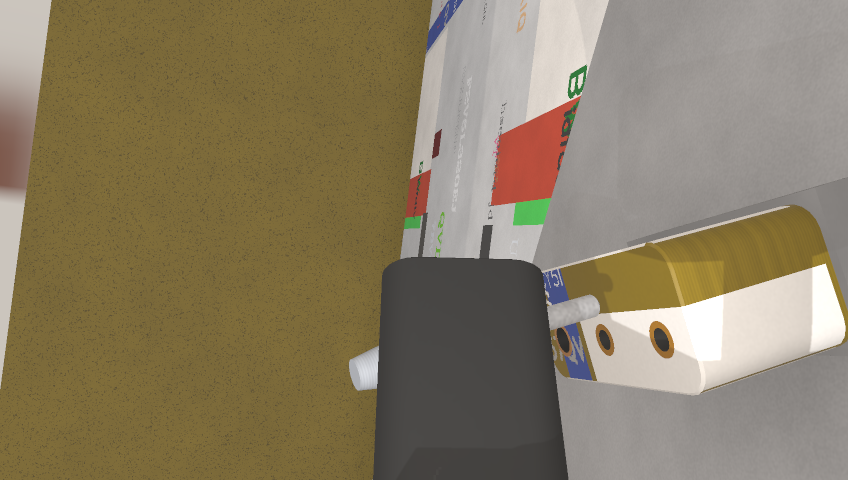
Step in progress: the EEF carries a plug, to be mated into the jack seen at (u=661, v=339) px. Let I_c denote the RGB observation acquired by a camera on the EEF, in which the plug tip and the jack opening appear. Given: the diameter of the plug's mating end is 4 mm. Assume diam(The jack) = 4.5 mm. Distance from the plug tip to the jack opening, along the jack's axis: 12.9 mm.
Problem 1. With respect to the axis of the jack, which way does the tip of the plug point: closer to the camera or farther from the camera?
Farther
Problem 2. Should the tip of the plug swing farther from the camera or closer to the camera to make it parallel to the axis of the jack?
Closer
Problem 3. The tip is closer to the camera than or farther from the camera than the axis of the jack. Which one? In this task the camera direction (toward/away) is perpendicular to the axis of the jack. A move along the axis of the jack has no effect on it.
Closer
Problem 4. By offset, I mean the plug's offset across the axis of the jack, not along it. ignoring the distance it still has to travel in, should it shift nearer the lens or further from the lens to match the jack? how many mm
further from the lens, 4.8 mm
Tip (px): (594, 305)
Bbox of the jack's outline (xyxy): [653, 327, 669, 351]
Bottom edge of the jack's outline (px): (665, 351)
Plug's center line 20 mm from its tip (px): (498, 332)
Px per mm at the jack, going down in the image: 5.6
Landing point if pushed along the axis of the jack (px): (657, 286)
